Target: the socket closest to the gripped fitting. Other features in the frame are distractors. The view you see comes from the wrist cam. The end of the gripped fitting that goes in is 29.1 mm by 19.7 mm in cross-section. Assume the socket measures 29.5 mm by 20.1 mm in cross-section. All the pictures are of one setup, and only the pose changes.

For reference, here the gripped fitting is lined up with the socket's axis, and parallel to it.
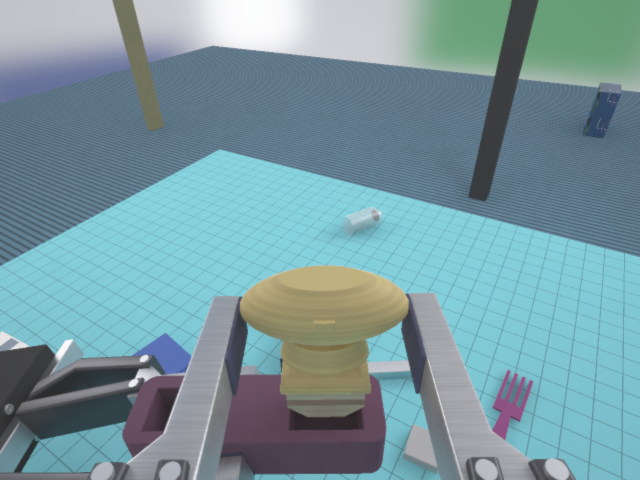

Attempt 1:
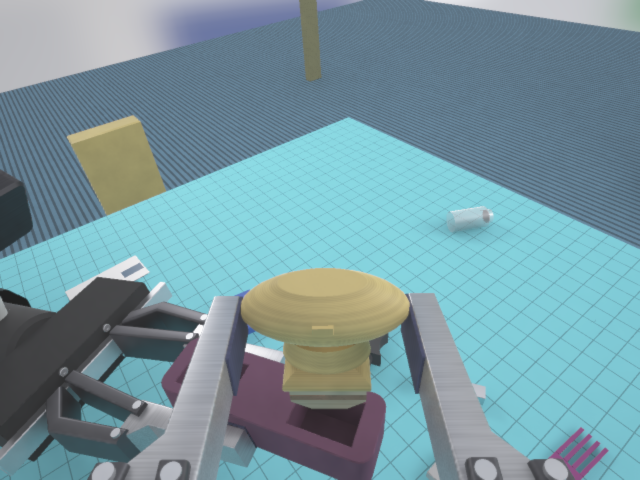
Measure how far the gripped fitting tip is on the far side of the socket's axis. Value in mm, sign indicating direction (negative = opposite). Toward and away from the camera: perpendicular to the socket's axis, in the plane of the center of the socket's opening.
0.9
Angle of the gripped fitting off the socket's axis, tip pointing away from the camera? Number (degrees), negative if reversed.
0
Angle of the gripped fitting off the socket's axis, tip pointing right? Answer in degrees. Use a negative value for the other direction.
0
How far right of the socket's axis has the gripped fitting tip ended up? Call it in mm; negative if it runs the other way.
1.9
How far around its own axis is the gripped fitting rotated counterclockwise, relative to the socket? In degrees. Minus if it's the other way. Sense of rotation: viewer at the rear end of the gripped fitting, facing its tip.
20
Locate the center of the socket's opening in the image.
(326, 413)
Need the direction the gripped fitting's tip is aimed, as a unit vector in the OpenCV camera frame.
[0.06, 0.78, 0.62]

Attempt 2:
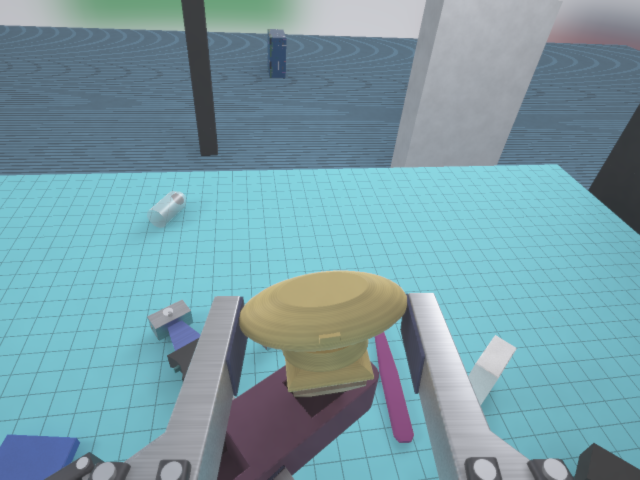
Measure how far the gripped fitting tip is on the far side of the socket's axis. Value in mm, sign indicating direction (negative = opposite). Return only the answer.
-1.8
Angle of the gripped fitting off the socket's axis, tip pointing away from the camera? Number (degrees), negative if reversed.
8
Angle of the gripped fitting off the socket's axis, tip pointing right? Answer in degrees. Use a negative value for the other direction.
4
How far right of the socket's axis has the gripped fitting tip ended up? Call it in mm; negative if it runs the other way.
1.8
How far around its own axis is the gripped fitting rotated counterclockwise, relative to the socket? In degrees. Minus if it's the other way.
-32
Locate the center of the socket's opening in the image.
(323, 380)
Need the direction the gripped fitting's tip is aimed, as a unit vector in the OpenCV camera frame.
[0.04, 0.69, 0.73]

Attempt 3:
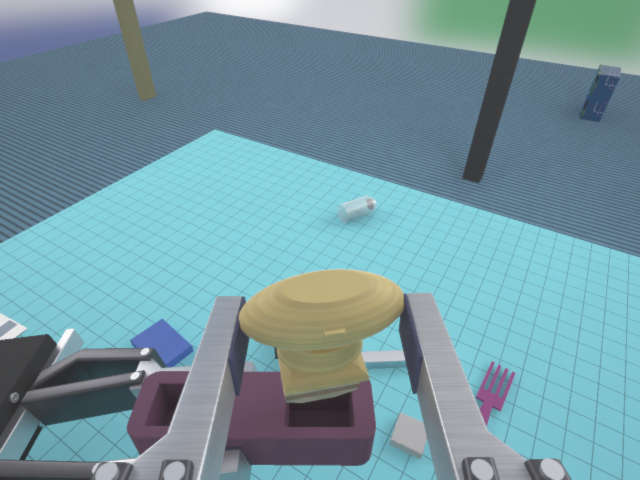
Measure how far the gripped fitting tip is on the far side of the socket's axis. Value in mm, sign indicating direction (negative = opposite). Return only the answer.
1.8
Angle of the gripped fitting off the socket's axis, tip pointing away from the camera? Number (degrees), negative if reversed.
6
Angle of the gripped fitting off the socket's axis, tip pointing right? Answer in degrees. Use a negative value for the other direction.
-3
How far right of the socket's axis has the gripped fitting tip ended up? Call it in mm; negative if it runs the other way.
-1.9
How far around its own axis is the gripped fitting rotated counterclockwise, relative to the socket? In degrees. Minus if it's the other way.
13
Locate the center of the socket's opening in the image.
(319, 404)
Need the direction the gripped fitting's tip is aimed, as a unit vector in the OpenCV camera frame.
[-0.05, 0.73, 0.68]

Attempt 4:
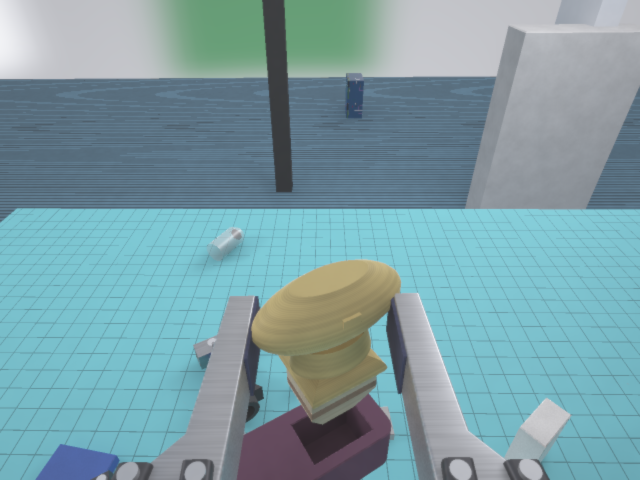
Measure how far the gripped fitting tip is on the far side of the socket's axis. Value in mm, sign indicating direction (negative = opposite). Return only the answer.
0.0
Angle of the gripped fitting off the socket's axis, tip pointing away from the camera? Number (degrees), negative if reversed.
0
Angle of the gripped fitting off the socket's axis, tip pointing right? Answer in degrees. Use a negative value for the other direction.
0
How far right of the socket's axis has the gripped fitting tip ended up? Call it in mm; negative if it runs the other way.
0.0
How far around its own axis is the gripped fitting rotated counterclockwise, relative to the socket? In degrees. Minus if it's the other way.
0
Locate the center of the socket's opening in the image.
(331, 427)
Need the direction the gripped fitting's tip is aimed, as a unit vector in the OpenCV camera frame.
[0.03, 0.83, 0.55]
